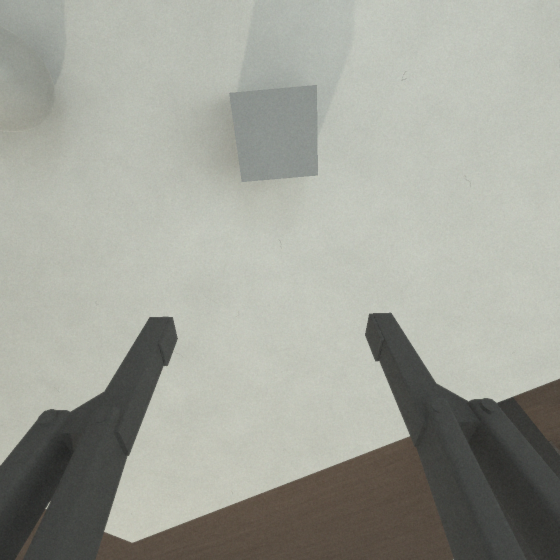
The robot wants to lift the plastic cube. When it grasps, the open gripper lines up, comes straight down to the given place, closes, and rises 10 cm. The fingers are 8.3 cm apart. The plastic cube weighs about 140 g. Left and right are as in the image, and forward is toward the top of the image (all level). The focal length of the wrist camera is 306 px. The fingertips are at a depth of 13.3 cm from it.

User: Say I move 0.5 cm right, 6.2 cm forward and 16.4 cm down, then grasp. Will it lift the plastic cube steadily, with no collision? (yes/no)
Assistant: yes
